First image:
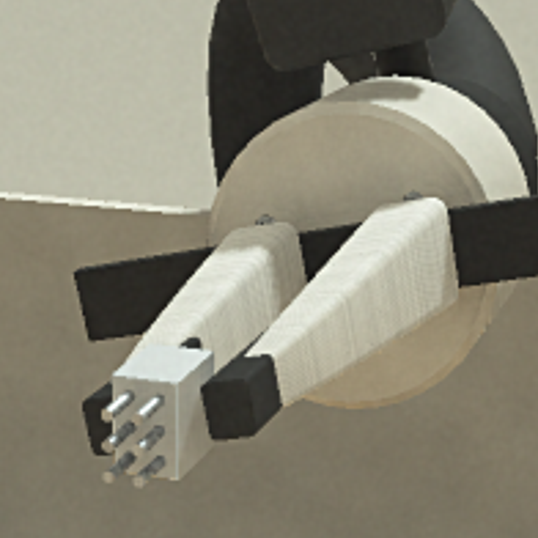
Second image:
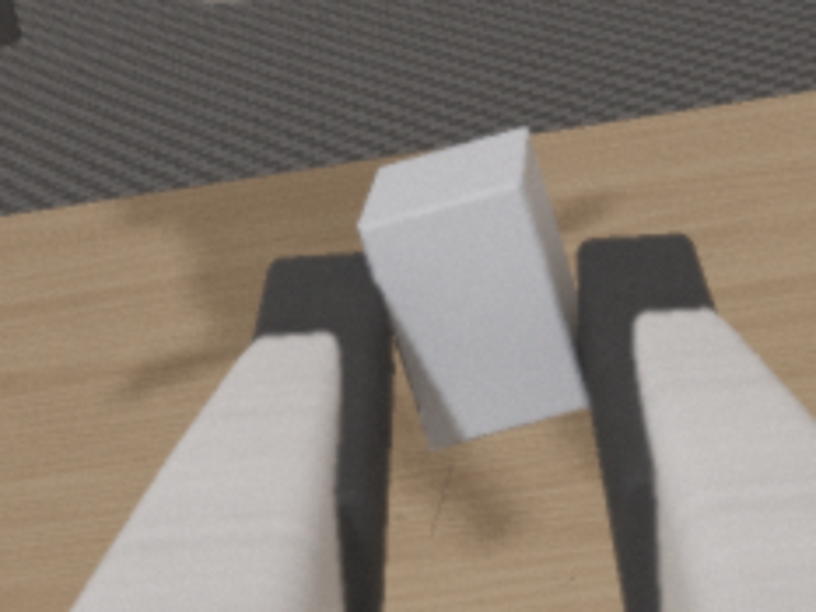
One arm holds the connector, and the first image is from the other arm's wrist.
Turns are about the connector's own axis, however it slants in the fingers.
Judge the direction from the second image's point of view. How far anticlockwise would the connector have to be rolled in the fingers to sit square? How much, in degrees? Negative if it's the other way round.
-13
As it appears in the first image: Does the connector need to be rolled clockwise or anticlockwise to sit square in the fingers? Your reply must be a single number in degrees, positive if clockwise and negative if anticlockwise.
-13
